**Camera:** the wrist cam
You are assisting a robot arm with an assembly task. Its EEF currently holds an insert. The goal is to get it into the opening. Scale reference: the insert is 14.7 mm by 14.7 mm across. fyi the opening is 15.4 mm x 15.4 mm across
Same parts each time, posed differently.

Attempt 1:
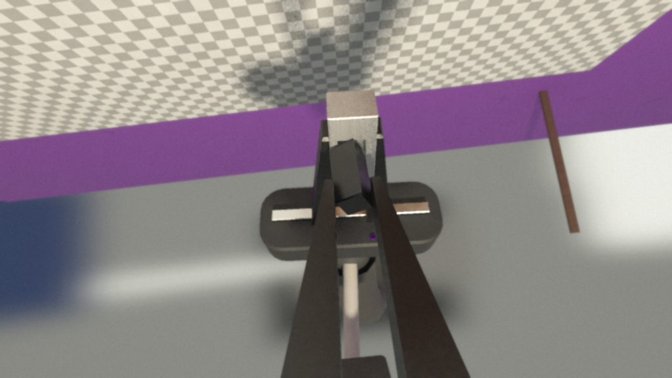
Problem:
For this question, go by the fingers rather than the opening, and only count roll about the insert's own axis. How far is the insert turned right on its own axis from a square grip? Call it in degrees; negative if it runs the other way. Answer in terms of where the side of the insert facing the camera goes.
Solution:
-26
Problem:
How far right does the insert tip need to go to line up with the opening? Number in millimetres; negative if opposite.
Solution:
2.6
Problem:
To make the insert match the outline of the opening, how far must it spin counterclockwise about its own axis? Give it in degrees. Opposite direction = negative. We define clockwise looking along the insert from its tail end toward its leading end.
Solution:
-26
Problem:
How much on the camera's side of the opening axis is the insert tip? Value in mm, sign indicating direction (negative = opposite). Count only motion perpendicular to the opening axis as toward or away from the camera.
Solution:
0.6
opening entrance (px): (351, 149)
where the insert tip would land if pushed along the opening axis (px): (347, 149)
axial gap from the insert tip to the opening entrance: 1.4 mm

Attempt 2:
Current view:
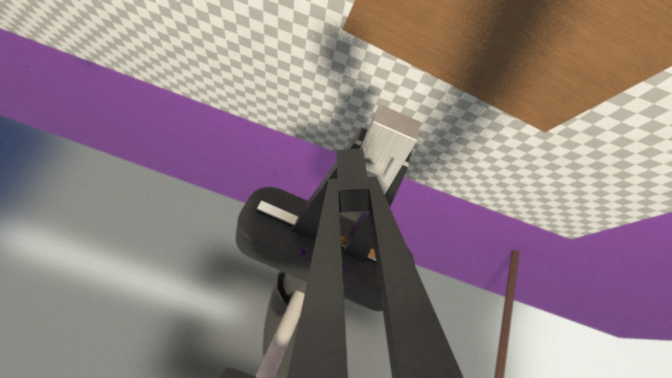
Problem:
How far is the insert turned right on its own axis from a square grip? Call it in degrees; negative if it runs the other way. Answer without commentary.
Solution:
0
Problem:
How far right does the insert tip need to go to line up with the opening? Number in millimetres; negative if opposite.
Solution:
15.0
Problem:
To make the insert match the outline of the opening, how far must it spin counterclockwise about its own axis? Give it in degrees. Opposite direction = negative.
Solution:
-22
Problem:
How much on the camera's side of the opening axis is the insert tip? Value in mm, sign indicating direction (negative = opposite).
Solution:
0.6
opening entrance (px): (376, 162)
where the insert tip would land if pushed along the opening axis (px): (352, 153)
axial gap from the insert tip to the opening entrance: 5.9 mm

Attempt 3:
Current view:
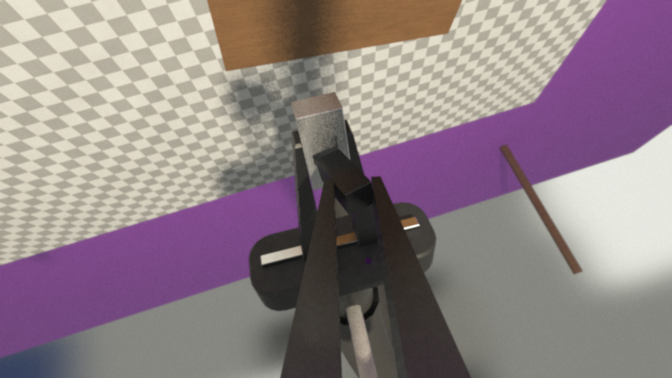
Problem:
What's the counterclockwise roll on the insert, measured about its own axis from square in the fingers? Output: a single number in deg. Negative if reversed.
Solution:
10
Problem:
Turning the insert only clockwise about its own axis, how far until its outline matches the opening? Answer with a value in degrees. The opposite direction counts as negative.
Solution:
4
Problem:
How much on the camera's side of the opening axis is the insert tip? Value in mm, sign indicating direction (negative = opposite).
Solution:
-4.7
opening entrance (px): (325, 150)
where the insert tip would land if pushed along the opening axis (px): (327, 157)
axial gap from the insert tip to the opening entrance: 7.0 mm

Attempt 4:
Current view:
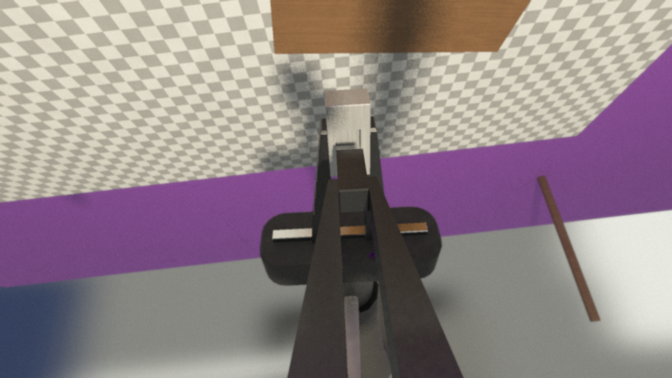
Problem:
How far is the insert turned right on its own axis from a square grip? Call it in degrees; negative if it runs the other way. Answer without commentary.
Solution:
0
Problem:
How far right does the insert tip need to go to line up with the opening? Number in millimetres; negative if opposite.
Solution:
0.0
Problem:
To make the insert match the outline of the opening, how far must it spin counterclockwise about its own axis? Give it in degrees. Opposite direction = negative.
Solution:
0
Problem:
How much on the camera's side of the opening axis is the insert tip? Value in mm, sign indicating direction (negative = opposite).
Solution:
0.0
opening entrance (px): (348, 141)
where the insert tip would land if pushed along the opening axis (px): (348, 141)
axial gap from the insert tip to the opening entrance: 18.9 mm

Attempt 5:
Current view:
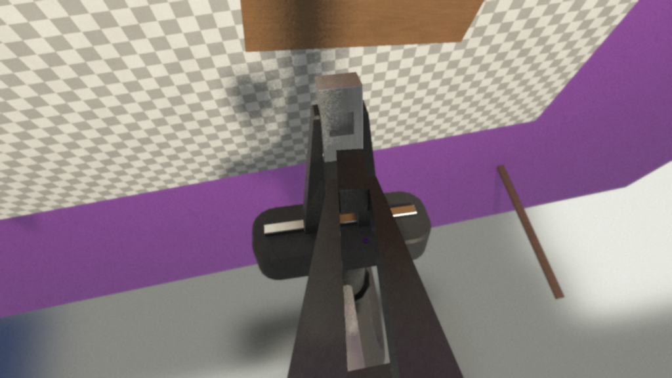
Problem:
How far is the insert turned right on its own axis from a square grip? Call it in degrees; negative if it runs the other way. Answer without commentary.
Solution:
0
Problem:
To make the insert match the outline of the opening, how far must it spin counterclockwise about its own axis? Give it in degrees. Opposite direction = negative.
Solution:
0
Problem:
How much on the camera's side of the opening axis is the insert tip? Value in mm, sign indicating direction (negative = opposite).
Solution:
-6.3
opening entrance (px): (341, 124)
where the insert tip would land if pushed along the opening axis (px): (341, 133)
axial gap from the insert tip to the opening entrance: 28.2 mm

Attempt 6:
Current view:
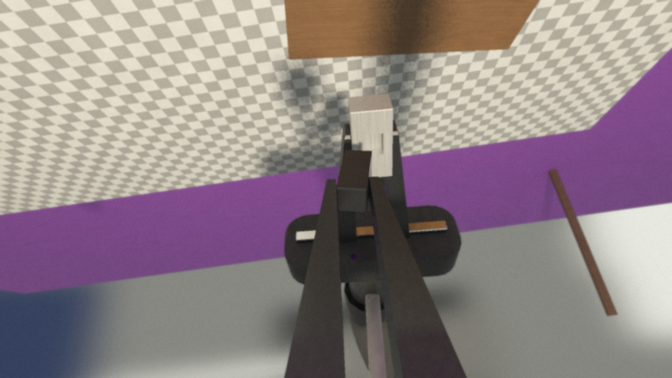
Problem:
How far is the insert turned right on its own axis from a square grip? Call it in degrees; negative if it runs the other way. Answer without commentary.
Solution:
0
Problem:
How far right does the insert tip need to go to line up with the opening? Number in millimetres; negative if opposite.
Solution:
8.7
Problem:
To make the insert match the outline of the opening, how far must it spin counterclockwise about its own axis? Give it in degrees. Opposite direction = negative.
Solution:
2
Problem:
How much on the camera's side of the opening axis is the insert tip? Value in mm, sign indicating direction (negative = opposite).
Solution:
7.7
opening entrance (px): (371, 145)
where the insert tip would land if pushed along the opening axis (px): (355, 137)
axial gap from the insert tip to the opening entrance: 25.2 mm

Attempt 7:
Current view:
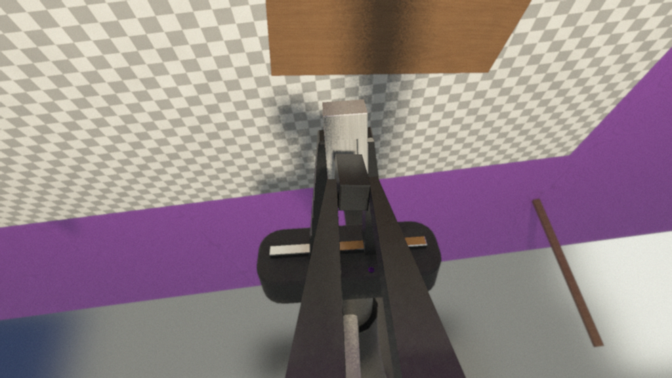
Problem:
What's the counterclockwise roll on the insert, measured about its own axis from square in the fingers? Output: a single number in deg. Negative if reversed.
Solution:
-6
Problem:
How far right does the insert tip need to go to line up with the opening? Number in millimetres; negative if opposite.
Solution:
-0.2
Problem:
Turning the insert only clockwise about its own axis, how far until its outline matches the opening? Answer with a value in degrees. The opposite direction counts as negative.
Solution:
-6
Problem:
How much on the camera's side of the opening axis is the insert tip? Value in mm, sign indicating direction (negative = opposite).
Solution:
0.2
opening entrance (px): (345, 151)
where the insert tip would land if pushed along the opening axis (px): (345, 150)
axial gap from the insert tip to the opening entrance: 16.6 mm
